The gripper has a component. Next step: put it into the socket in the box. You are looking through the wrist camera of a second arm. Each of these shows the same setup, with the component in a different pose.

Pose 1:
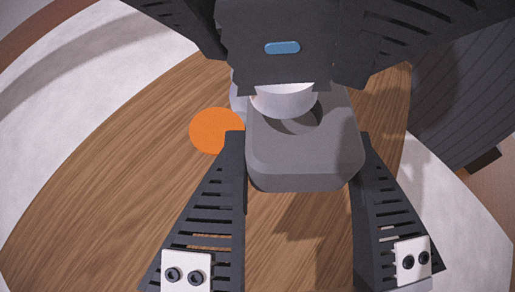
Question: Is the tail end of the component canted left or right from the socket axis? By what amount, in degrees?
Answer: 6° left
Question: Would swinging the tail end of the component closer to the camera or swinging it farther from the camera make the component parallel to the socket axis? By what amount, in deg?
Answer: 2° farther
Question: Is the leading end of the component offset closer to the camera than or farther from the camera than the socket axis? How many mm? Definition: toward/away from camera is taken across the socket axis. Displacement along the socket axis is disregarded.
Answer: 0.8 mm closer
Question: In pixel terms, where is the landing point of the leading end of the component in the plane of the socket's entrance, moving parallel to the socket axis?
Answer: (281, 108)
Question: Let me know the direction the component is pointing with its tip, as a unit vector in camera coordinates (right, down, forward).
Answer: [0.12, 0.48, 0.87]

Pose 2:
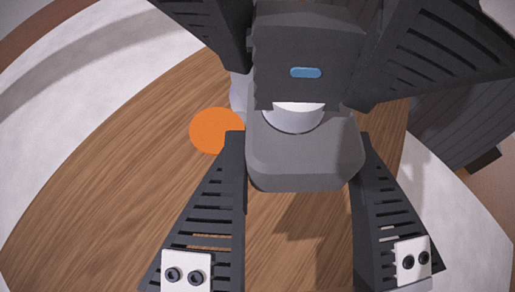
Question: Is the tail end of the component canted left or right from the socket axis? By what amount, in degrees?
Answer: 0°
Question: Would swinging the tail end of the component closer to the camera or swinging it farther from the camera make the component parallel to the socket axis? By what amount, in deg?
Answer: 0°
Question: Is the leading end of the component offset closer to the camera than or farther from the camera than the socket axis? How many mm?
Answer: 0.0 mm
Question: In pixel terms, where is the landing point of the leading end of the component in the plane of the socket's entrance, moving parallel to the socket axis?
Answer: (292, 108)
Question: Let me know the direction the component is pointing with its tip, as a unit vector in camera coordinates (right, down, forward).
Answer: [0.01, 0.49, 0.87]

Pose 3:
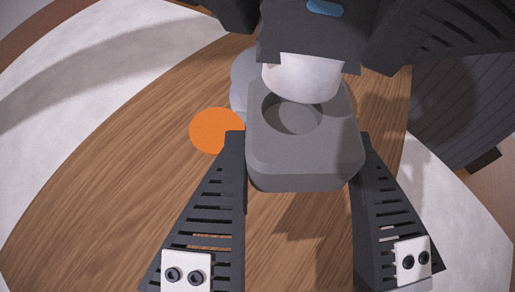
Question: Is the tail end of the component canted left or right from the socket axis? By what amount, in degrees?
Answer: 2° right
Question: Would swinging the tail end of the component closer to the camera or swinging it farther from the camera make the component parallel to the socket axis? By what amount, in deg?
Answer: 13° closer
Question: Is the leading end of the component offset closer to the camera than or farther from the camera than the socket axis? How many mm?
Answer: 3.5 mm closer
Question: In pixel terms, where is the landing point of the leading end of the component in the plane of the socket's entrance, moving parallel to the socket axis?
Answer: (293, 116)
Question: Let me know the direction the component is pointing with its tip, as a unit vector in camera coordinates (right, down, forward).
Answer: [-0.08, 0.65, 0.75]
